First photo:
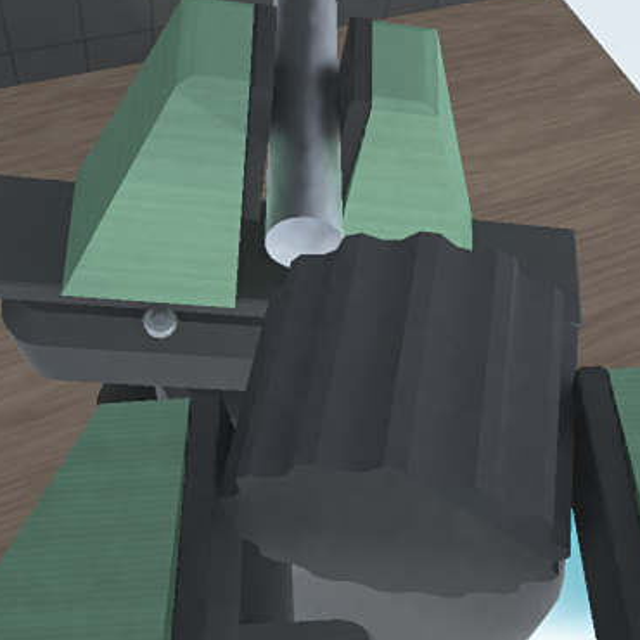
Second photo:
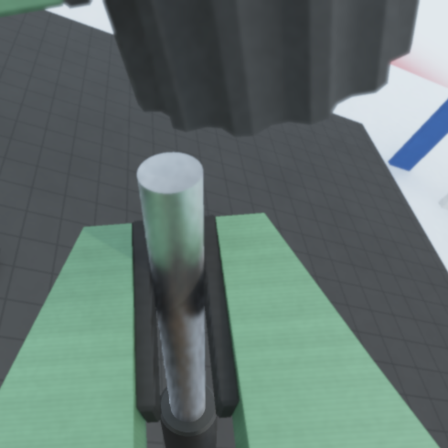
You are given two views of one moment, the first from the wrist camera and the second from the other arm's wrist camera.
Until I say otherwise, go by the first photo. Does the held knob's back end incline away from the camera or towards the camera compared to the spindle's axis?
Away
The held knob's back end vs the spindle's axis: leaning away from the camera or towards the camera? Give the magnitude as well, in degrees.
1.8° away
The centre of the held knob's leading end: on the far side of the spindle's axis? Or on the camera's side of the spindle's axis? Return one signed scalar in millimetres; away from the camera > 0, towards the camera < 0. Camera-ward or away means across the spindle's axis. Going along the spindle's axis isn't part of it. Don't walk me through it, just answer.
-1.4
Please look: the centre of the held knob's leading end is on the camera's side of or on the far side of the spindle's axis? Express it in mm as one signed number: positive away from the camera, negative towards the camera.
-1.4
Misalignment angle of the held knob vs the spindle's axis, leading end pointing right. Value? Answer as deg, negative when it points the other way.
11.1
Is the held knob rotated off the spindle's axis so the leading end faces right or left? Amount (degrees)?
11.1° right
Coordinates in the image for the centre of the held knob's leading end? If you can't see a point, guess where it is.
[420, 332]
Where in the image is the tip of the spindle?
[304, 244]
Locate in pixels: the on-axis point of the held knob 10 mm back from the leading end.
[405, 432]
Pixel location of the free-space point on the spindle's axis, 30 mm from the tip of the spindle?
[303, 534]
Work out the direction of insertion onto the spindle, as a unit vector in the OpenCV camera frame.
[-0.04, -0.85, 0.53]
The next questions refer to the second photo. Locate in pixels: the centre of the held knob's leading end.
[259, 48]
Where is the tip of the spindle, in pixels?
[169, 171]
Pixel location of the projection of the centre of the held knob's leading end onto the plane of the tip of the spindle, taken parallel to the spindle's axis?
[251, 148]
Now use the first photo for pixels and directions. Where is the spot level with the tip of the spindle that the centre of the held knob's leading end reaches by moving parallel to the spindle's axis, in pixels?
[411, 230]
